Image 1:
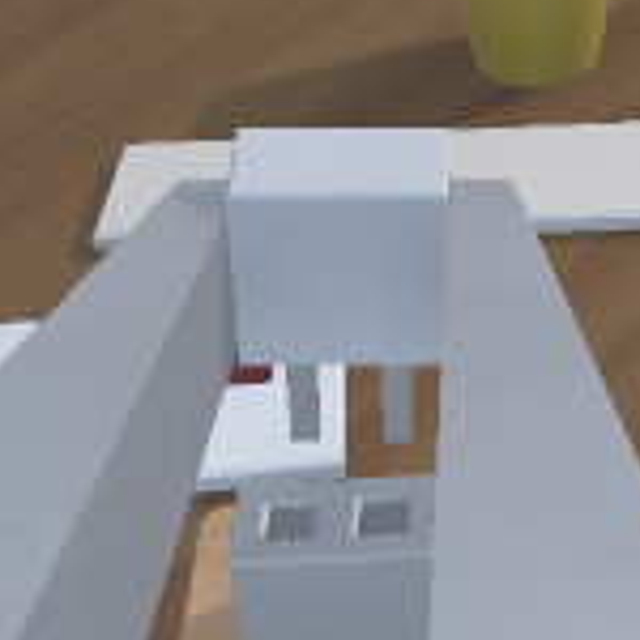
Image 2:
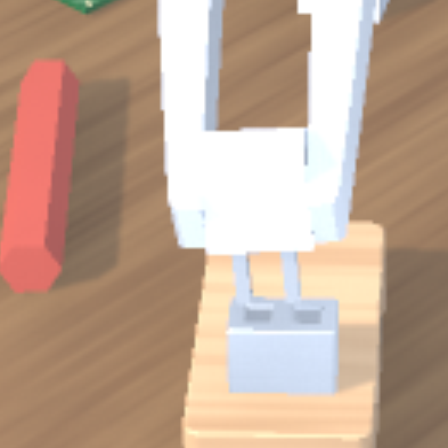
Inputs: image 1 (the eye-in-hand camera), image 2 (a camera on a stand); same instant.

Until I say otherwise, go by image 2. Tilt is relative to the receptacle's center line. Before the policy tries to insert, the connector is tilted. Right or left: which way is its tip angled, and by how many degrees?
Right, 4 degrees
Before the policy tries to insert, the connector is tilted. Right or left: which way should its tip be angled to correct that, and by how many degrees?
Left, 4 degrees
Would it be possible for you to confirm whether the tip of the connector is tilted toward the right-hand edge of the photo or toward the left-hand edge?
It is tilted toward the right-hand edge.
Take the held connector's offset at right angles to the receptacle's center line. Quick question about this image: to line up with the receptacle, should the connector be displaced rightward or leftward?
It should be displaced rightward.
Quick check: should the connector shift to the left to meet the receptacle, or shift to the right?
It should shift to the right.
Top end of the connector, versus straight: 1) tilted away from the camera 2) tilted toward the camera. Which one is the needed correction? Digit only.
2
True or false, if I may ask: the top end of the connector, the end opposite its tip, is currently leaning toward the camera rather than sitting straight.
False
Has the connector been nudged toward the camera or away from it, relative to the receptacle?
Toward it
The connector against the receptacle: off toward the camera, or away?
toward the camera
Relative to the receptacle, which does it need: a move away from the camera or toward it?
away
